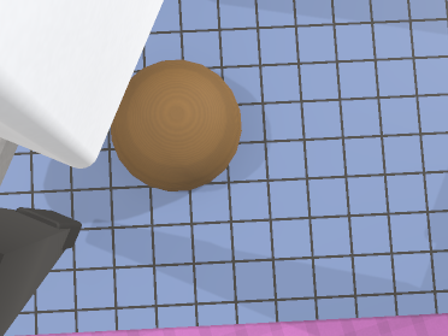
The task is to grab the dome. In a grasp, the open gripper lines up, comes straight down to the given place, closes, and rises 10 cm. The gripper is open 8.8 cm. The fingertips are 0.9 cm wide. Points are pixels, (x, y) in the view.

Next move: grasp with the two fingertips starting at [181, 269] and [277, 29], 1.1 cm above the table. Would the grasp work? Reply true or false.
false
